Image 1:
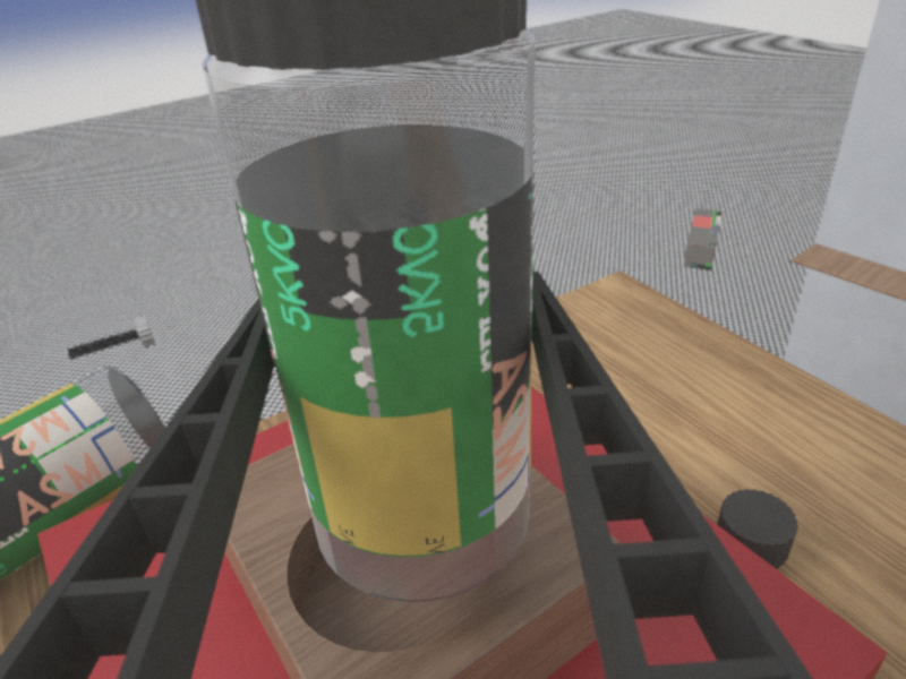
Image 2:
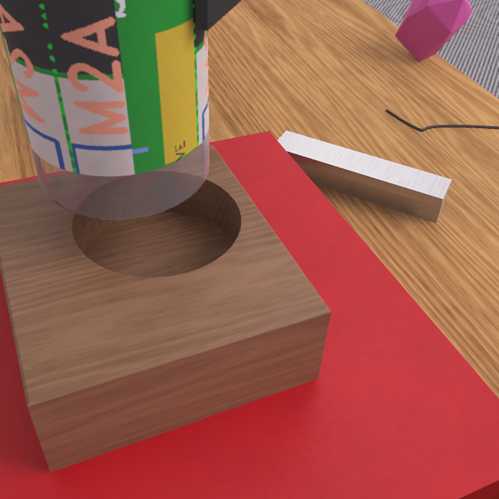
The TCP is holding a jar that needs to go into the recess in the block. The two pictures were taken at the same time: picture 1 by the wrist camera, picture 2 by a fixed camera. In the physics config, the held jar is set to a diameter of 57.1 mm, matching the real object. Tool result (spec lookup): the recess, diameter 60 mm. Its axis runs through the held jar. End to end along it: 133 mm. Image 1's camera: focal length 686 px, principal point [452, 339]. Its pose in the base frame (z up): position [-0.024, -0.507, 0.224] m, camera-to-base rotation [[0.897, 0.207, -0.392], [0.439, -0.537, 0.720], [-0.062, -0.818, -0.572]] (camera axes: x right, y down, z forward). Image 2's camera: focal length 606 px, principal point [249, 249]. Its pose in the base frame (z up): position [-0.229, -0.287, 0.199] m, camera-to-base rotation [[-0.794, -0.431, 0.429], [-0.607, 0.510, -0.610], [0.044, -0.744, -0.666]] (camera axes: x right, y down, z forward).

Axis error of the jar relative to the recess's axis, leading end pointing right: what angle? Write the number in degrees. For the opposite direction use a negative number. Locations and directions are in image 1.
-1
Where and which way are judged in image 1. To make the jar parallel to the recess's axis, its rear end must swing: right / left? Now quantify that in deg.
1° left
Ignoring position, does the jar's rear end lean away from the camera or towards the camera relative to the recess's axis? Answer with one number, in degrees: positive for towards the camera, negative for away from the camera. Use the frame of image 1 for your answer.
-1
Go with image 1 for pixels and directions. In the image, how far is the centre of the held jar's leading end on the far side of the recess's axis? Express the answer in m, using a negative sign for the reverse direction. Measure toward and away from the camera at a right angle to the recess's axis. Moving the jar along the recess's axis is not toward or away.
-0.0035
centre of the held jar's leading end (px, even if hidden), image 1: [423, 514]
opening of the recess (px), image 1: [391, 553]
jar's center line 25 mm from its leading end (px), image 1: [415, 445]
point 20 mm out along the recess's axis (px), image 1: [383, 506]
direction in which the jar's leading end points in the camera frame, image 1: [0.05, 0.83, 0.55]
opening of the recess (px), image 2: [157, 218]
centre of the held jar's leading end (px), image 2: [126, 169]
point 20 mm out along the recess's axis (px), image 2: [154, 172]
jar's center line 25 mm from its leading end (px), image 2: [117, 104]
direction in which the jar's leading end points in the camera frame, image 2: [-0.03, 0.73, 0.68]
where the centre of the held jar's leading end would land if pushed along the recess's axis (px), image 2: [130, 211]
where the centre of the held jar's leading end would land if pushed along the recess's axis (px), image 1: [428, 557]
